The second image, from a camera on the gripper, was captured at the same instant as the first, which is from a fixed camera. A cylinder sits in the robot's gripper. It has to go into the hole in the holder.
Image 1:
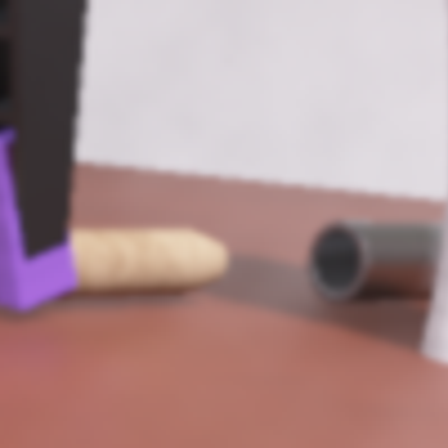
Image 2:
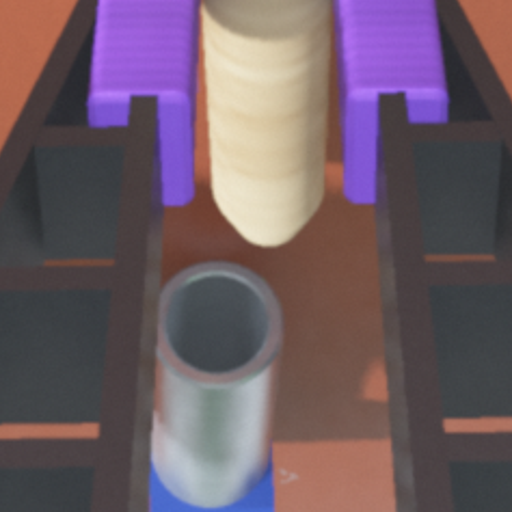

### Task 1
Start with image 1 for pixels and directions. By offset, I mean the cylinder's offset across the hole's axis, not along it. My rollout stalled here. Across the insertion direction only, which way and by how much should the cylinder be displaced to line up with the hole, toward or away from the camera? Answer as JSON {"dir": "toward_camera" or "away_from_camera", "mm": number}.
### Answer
{"dir": "toward_camera", "mm": 4}
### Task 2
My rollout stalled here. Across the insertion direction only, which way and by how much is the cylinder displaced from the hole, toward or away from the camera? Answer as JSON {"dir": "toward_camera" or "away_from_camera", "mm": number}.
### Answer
{"dir": "away_from_camera", "mm": 4}
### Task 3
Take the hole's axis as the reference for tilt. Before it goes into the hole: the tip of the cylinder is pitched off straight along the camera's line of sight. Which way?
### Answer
Away from the lens
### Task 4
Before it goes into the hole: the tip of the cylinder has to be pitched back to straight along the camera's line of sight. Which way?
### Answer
Toward the lens
